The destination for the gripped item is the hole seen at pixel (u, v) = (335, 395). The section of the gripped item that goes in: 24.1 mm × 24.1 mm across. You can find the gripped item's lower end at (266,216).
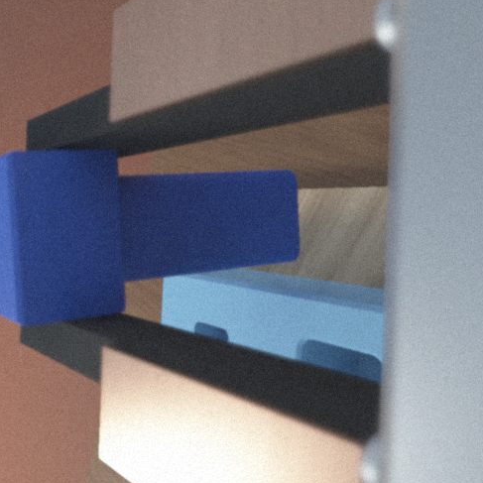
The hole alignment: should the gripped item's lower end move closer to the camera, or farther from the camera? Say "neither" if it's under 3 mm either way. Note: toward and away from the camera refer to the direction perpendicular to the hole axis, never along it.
closer
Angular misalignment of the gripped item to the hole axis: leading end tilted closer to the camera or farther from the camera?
closer
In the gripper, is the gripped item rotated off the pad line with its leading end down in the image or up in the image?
up
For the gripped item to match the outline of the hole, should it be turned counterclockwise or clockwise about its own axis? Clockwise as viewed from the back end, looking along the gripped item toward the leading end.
clockwise
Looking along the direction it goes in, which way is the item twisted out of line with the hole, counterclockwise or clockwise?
It's twisted 2° counterclockwise out of line.
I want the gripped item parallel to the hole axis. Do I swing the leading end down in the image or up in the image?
down
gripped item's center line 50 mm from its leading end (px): (105,228)
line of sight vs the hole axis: 41°
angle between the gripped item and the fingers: 91°
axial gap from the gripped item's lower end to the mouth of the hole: 7 mm
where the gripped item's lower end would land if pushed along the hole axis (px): (286,217)
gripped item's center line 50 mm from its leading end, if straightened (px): (107,207)
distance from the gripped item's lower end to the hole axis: 49 mm
